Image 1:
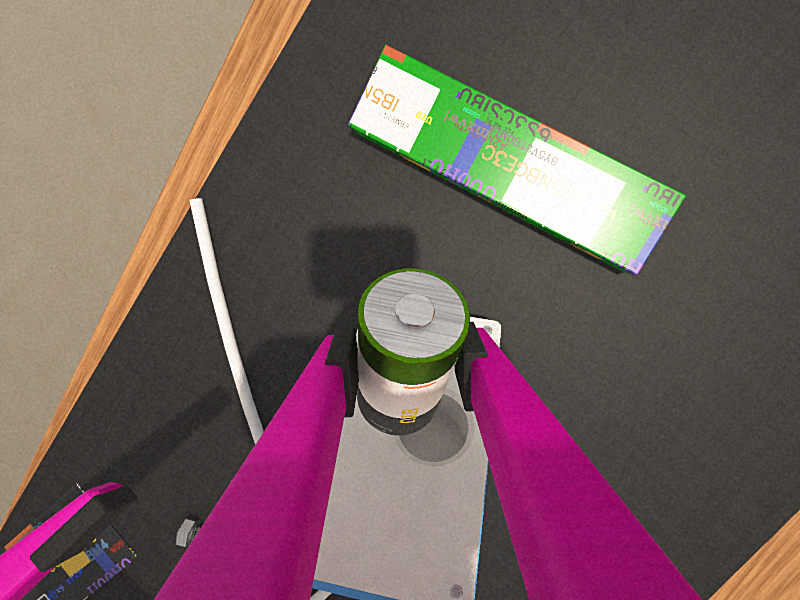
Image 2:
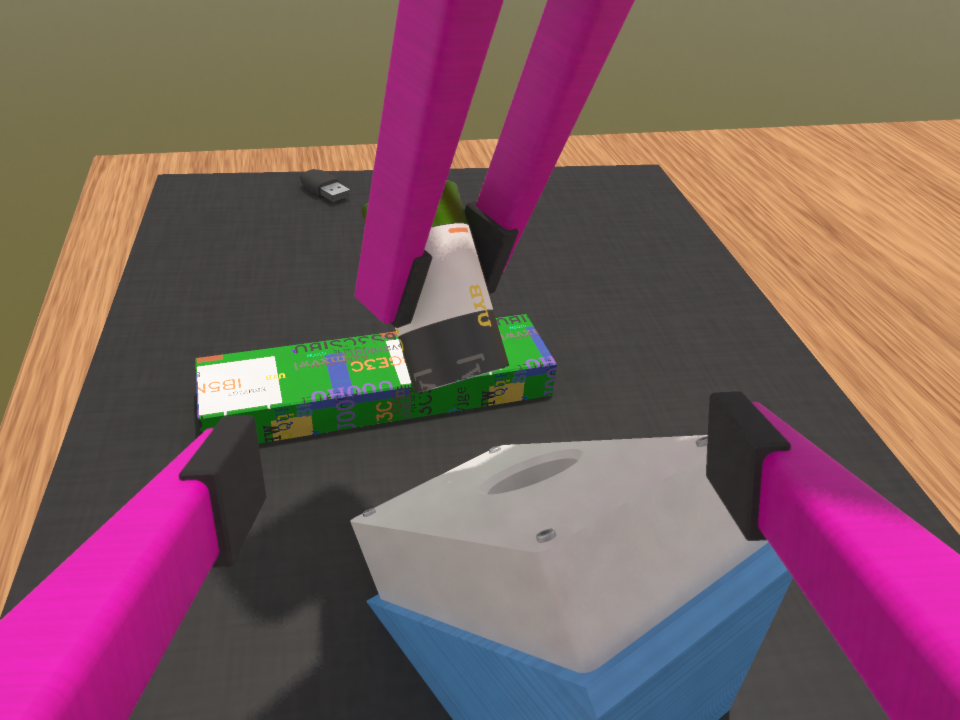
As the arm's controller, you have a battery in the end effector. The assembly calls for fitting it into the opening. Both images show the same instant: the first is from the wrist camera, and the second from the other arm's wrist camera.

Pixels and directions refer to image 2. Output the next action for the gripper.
Swing the battery's rear end 4.3° to the left and 5.0° toward the viewer, pivoting on its tip. Shift the battery 9 mm to the right and 8 mm away from the viewer. Then guide it straight in.
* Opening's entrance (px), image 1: (433, 423)
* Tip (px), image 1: (397, 395)
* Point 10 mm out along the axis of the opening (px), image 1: (433, 414)
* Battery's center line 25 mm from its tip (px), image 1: (405, 360)
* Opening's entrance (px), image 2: (530, 471)
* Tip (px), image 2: (462, 380)
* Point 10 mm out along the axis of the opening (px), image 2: (517, 437)
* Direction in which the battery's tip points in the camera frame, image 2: [0.28, 0.96, -0.02]
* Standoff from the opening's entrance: 31 mm
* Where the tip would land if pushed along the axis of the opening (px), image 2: (503, 488)
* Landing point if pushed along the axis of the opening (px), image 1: (401, 425)
